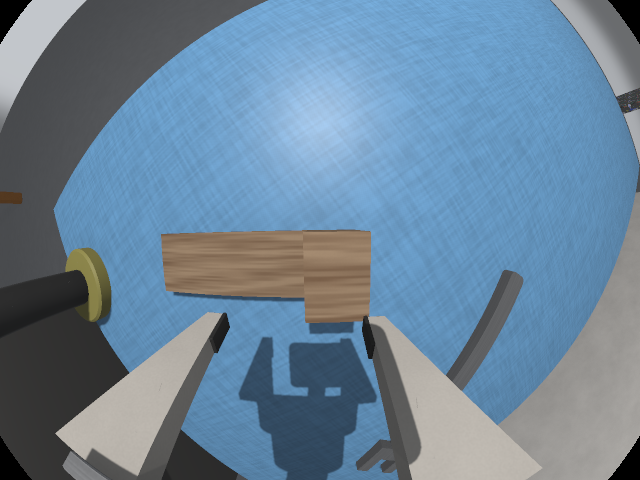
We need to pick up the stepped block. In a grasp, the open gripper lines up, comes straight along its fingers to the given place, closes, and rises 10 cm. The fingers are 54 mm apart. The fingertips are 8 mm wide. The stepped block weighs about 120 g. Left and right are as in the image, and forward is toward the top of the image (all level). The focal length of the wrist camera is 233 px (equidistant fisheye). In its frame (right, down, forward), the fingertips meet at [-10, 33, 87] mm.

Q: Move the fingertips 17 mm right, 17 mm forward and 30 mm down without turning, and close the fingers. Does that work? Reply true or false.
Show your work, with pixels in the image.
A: Open fingertips: [280, 268] and [386, 267]
Their height above the table: 69 mm
Way in: clear.
Between the pads: nothing. They close 7 mm short of it.
Answer: false
